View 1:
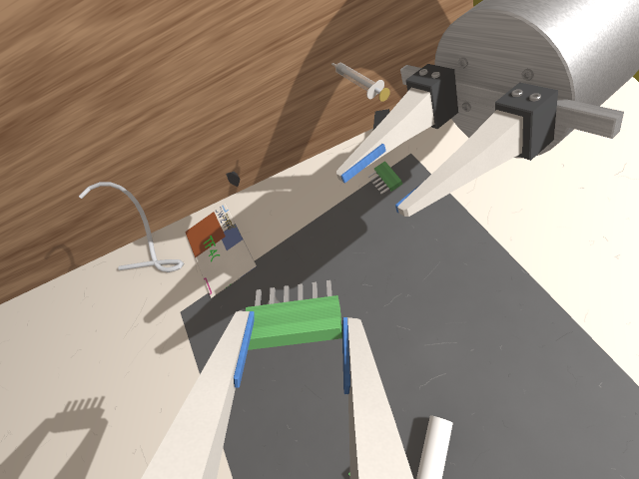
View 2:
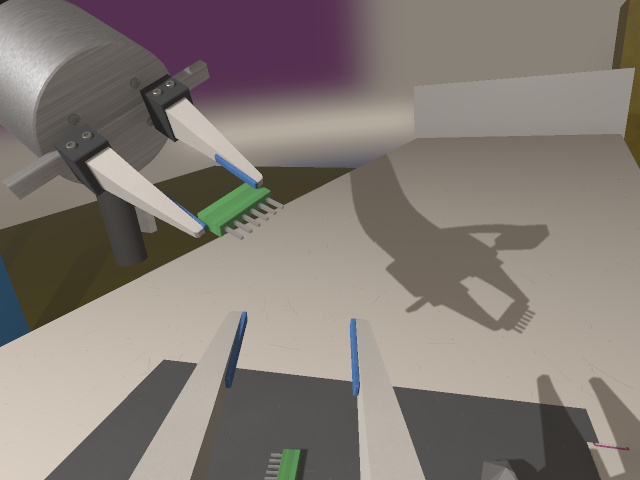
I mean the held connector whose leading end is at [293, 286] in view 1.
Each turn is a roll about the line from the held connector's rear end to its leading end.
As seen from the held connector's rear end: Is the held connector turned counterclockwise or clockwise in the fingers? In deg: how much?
12° counterclockwise
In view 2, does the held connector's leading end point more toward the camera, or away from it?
Toward
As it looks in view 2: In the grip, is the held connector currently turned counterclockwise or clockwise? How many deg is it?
12° clockwise
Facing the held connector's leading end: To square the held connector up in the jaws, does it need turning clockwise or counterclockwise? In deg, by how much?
12° counterclockwise
